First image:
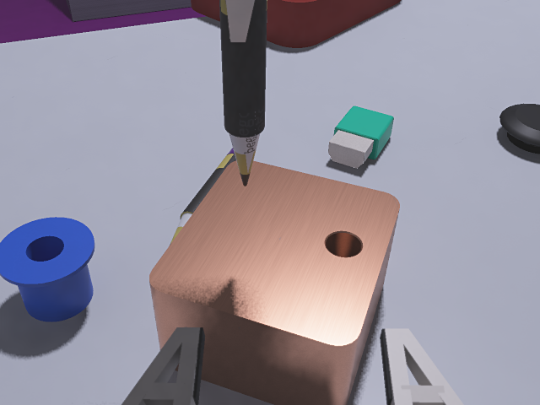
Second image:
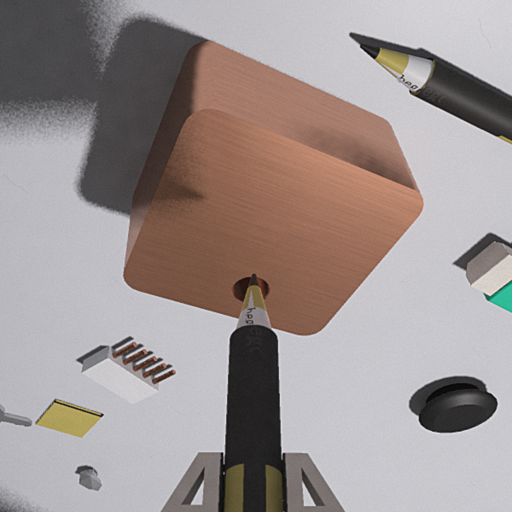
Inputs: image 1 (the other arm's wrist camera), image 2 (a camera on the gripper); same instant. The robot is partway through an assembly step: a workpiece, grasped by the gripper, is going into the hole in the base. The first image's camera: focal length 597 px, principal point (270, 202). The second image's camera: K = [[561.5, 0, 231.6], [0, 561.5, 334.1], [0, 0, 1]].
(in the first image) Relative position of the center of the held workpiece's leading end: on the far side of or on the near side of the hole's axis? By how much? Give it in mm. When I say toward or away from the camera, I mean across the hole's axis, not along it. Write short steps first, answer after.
The first image: leading end at (245, 185), hole at (343, 243)
The second image: leading end at (254, 275), hole at (250, 290)
Let g be the gap along the axis, d the offset away from the first image's camera, and s the offset to the right in the first image
s ≈ -37.7 mm
In the first image it looks 15.3 mm out along the axis: 0.73 g + 0.68 d + 0.07 s = 15.3
In the second image it looks 1.4 mm across the axis (right is positive): 0.97 d - 0.23 s = 1.4
Solving: g = 31.6 mm, d = -7.5 mm
Final answer: Near side, 7.5 mm
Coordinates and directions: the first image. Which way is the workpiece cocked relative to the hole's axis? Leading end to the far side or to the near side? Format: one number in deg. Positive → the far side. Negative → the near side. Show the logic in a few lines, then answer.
If it were straight, the workpiece would be seen about 52° from end-on
It's seen about 48° from end-on
Its rear end leans 52 - 48 = 4° to the near side, so its leading end points to the far side
Final answer: +4
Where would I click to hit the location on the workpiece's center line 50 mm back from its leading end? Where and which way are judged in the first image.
(243, 57)
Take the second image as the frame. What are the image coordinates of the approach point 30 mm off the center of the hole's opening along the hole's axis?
(255, 351)
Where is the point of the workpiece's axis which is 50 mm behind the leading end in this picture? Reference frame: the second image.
(253, 417)
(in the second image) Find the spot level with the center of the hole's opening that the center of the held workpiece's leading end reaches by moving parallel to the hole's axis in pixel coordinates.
(247, 209)
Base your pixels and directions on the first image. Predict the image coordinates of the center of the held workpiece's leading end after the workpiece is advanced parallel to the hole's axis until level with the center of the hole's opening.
(245, 250)
